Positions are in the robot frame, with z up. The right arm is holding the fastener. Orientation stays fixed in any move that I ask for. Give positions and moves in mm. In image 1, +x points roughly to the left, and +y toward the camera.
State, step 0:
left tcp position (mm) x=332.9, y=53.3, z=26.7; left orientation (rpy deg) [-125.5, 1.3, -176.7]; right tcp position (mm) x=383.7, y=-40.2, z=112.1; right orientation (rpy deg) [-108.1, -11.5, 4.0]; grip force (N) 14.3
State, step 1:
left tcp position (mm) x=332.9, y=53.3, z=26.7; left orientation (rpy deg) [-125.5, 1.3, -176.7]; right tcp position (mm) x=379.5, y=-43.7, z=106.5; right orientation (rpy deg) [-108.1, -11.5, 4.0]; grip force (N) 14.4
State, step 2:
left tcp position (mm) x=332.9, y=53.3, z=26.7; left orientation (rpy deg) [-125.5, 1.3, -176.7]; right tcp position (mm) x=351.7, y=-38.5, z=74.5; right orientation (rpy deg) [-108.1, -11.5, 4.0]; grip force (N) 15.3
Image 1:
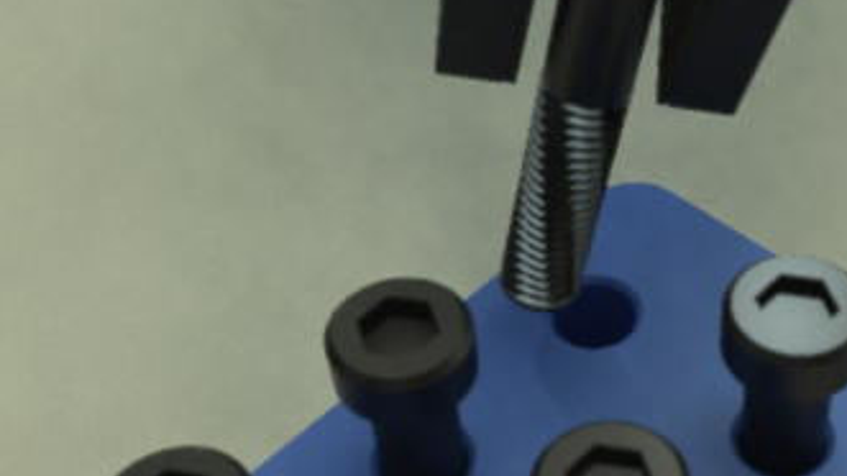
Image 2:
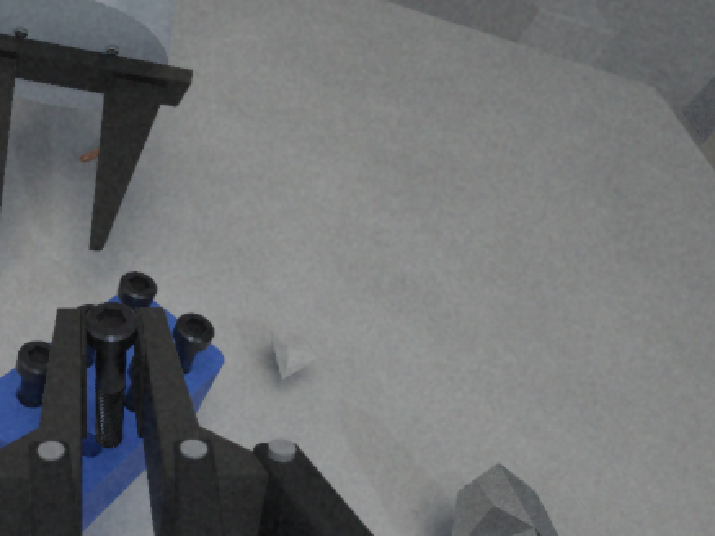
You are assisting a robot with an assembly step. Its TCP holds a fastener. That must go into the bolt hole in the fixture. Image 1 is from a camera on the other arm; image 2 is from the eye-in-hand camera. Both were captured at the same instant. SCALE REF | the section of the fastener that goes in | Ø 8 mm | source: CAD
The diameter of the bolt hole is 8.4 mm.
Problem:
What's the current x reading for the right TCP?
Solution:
351.7 mm

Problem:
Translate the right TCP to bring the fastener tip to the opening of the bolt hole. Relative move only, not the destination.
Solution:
x=-5.2, y=-0.2, z=-4.2
